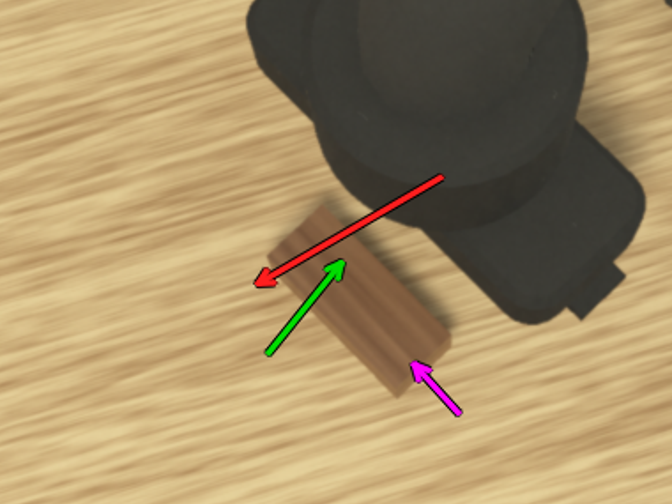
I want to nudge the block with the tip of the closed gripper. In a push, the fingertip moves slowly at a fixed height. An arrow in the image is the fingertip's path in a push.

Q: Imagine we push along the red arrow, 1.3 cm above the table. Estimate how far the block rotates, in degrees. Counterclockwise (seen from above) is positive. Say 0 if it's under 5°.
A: 56
